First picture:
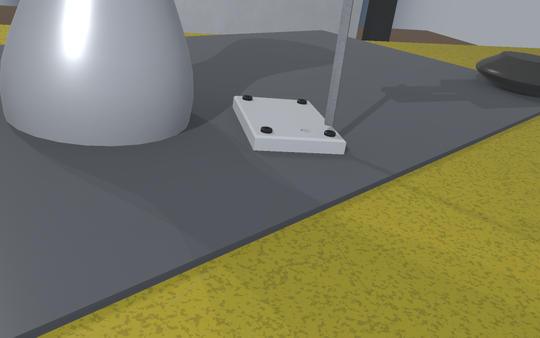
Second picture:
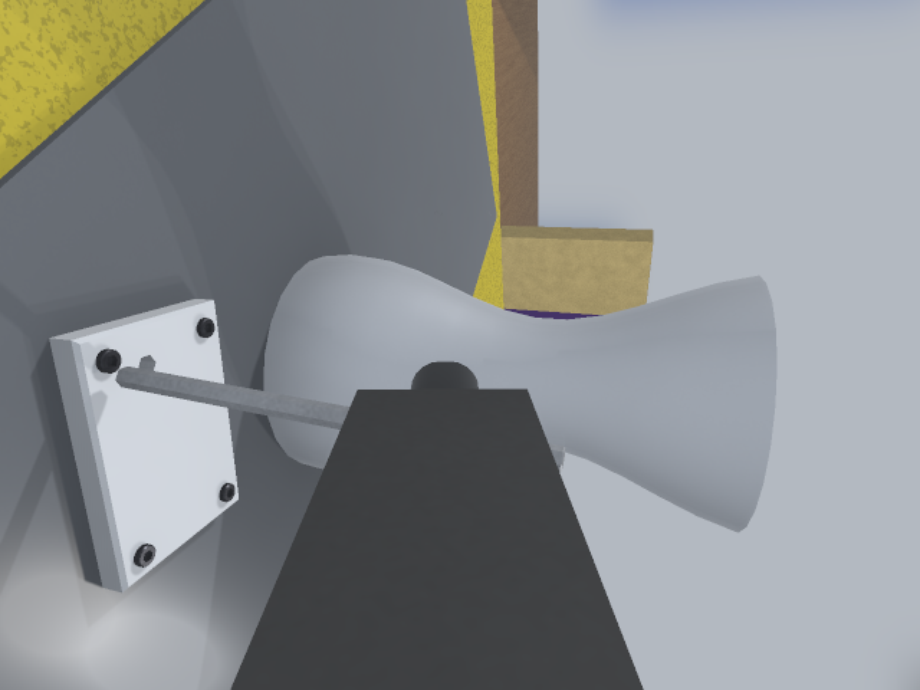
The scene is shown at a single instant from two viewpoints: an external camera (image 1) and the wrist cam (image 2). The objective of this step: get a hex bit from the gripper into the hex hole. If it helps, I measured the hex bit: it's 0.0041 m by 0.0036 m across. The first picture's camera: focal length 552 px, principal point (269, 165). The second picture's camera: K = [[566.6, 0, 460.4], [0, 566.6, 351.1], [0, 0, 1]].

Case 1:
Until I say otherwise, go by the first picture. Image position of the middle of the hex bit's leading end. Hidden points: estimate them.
(328, 124)
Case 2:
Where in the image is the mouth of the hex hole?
(305, 130)
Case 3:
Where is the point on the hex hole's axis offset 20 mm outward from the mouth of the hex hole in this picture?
(313, 83)
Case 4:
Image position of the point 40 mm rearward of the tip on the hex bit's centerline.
(344, 24)
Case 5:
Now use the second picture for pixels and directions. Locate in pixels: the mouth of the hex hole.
(147, 365)
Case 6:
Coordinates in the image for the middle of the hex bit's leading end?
(123, 376)
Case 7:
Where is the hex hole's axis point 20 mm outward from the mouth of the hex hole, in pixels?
(228, 374)
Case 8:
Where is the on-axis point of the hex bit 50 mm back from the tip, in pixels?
(361, 421)
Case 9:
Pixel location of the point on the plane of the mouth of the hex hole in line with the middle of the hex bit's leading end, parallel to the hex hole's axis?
(109, 374)
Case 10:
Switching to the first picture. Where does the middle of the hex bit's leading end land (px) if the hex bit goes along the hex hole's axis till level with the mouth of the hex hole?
(327, 132)
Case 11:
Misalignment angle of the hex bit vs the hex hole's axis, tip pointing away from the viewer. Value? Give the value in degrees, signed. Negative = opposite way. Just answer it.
-3
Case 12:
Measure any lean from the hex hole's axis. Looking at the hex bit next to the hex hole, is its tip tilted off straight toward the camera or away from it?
Its tip is tilted off toward the camera.
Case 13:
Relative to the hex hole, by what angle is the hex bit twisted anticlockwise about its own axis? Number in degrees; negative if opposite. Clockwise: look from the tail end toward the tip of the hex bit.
0
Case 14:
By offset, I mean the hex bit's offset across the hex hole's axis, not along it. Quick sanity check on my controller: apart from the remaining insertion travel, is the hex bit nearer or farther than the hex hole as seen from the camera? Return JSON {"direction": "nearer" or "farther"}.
{"direction": "farther"}
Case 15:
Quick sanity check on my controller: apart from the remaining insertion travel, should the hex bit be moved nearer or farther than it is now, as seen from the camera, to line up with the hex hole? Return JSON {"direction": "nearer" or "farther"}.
{"direction": "nearer"}
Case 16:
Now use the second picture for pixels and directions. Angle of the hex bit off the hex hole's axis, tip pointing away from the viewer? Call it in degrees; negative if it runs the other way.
-1
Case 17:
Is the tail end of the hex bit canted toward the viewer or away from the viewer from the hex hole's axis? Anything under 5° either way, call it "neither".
neither
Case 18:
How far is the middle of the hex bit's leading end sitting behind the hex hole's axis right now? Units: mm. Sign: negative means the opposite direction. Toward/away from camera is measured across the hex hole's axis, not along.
-8.7
